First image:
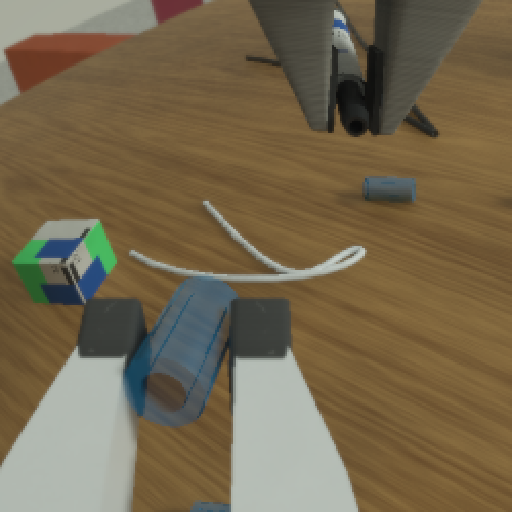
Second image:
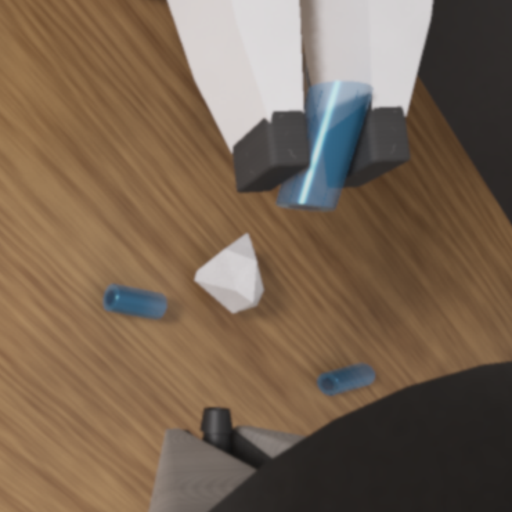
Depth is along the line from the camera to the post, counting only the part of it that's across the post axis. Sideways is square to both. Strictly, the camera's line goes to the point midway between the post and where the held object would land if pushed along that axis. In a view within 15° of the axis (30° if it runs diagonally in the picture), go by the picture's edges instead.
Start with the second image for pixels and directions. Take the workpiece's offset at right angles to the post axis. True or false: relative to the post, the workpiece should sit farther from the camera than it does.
False

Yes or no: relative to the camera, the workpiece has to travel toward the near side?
Yes

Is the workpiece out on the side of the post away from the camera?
Yes

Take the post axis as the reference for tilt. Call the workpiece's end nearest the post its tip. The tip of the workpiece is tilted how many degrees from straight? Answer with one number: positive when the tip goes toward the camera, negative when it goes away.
-6°

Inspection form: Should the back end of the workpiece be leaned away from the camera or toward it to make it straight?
The back end should be leaned 6° away from the camera.

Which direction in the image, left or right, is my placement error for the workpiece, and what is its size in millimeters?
Right, 17.2 mm

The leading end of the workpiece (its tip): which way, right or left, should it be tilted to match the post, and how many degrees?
Right, 14°

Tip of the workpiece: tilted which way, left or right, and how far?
14° to the left
